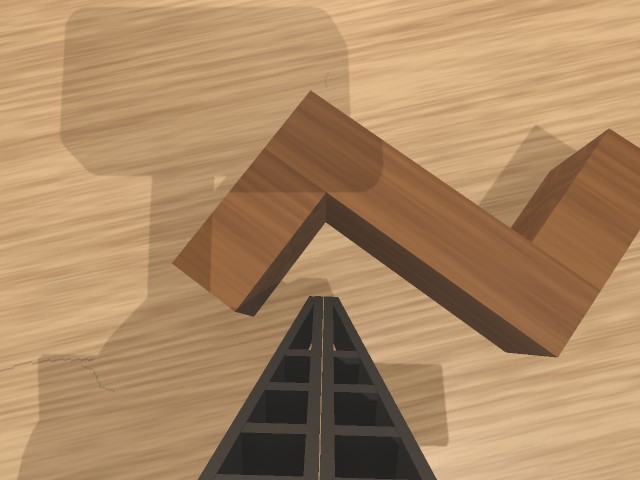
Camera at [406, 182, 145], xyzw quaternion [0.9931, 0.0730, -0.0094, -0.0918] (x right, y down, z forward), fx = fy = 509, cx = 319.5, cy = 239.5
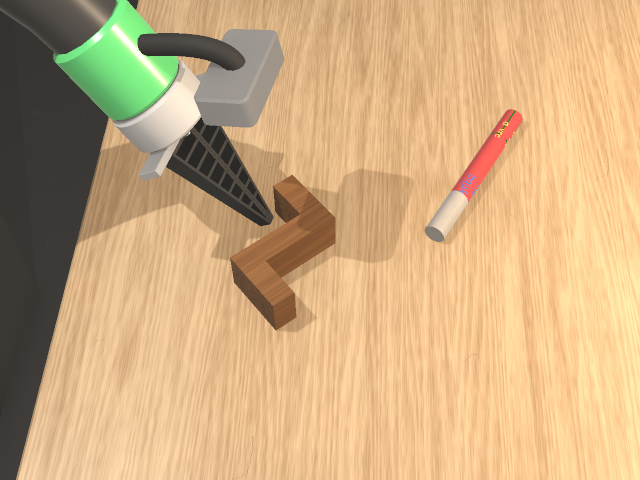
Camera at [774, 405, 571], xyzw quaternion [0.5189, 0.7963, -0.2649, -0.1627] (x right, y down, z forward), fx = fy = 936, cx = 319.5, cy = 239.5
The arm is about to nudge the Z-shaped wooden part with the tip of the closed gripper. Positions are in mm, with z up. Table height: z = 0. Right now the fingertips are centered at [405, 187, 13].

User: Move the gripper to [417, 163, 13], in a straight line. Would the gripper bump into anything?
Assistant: No
